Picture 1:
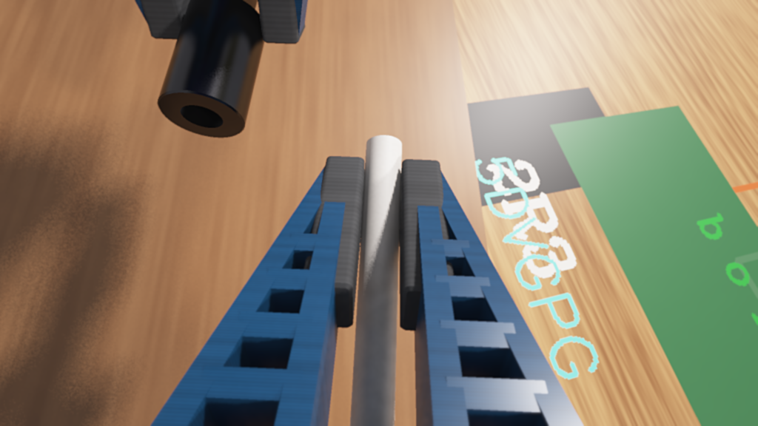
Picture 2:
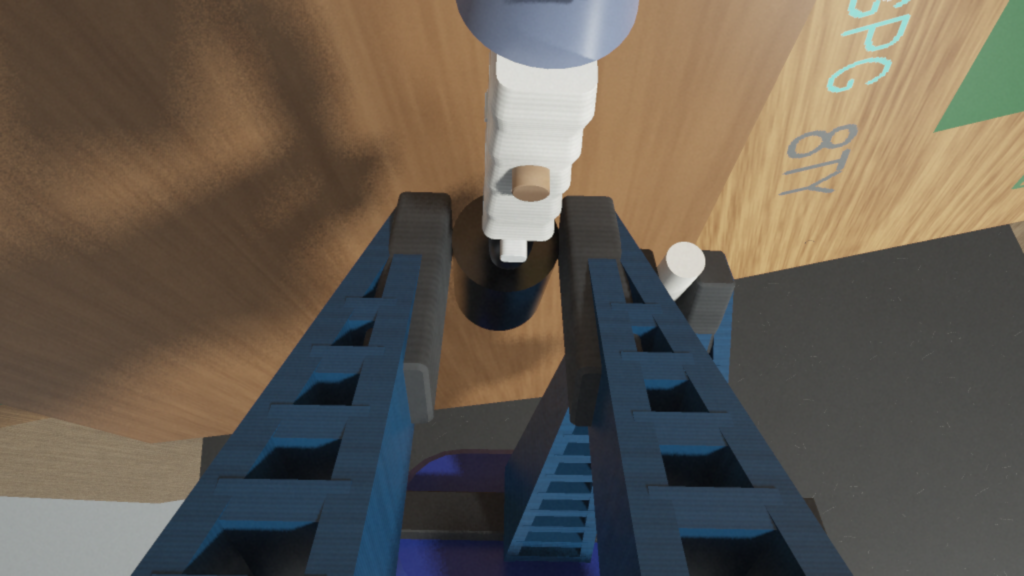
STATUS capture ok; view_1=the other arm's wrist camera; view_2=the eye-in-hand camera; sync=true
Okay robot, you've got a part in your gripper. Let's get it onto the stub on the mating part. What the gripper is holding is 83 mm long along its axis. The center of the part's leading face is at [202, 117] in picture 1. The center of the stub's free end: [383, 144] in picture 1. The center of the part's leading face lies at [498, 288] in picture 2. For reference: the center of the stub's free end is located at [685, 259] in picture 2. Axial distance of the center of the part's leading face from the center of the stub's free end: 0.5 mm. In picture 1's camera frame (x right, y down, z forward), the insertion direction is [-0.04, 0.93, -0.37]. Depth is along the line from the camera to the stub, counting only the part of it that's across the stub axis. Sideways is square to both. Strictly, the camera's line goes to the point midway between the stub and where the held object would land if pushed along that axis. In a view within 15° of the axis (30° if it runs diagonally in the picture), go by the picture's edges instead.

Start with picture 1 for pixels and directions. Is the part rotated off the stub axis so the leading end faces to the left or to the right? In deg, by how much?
3° left

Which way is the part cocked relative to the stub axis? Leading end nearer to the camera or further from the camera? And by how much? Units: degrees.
1° further
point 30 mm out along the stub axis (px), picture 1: [388, 25]
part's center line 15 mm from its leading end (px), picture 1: [219, 52]
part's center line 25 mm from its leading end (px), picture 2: [507, 233]
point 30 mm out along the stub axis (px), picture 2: [749, 180]
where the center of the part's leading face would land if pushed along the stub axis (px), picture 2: [498, 289]
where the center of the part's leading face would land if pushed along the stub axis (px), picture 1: [201, 119]

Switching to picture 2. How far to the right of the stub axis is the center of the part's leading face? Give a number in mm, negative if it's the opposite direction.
-29

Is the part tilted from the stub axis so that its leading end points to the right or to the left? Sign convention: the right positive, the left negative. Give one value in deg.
-3

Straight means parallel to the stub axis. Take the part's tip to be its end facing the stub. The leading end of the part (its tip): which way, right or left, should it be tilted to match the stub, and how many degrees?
Right, 3°
